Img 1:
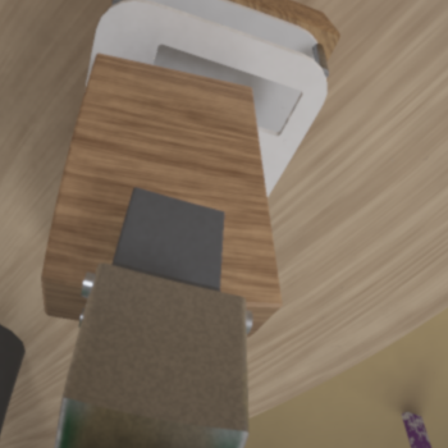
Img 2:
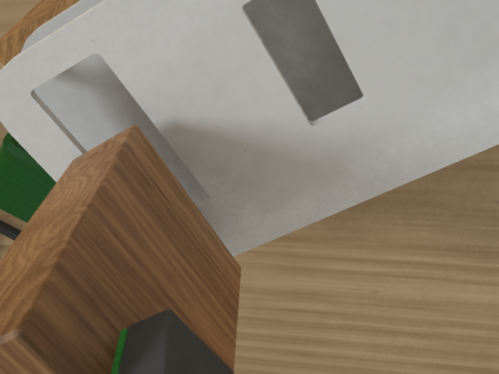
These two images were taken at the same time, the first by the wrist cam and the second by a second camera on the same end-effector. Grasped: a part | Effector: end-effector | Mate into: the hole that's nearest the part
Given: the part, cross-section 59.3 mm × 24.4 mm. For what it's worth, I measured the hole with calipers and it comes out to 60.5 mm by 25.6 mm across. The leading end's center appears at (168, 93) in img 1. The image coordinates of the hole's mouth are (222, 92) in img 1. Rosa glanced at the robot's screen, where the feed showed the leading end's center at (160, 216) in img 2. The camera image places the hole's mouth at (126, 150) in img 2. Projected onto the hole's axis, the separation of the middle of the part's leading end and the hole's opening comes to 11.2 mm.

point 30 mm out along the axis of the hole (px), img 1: (215, 141)
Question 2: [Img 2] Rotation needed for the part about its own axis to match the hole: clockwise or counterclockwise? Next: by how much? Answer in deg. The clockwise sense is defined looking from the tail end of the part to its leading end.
clockwise, 1 degree
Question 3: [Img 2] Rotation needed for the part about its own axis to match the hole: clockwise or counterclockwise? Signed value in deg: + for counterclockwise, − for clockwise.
-1
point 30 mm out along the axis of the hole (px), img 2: (106, 210)
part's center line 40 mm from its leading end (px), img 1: (163, 175)
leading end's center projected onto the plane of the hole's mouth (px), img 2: (165, 195)
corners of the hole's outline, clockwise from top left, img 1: (158, 43), (304, 91), (279, 137), (143, 94)
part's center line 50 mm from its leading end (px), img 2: (125, 325)
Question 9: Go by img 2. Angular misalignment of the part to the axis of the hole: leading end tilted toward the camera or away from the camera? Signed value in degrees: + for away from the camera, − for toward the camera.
8
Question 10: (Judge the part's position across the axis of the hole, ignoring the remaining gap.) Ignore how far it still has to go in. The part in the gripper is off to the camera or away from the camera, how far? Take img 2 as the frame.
Away from the camera, 14 mm.
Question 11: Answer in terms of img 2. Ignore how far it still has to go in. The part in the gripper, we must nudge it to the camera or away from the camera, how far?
To the camera, 14 mm.
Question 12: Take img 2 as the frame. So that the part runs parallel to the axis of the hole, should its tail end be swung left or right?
right
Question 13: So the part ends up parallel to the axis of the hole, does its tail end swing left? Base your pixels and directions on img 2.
no
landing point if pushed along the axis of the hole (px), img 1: (173, 77)
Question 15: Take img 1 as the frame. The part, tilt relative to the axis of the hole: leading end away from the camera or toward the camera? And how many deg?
toward, 4 degrees
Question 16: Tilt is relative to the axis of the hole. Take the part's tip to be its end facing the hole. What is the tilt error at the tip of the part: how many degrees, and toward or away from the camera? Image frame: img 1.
4° toward the camera
